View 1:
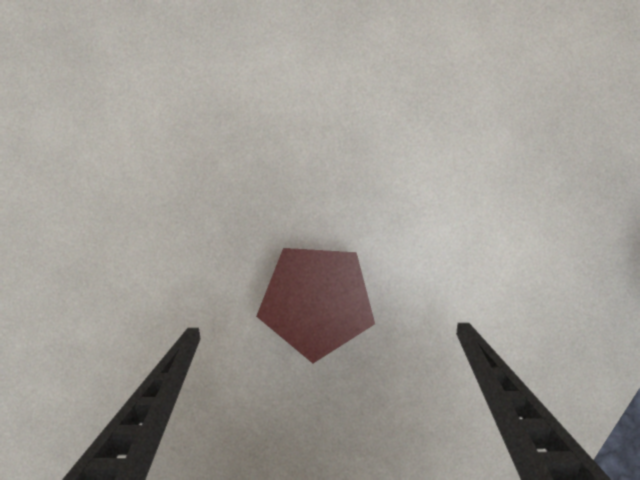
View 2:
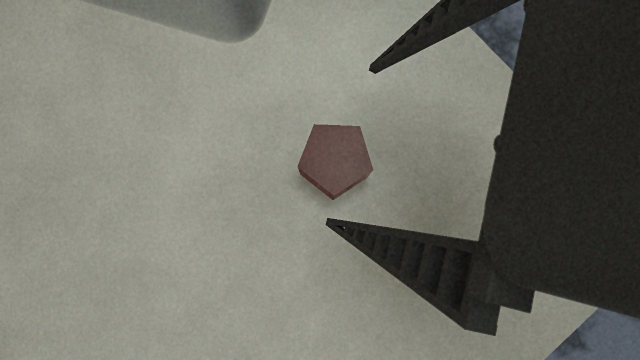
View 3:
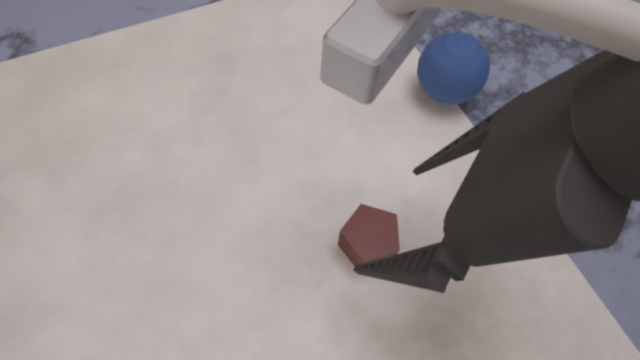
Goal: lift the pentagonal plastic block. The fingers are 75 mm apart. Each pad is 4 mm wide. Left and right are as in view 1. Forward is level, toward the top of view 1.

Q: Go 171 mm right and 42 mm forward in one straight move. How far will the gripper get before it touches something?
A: About 93 mm
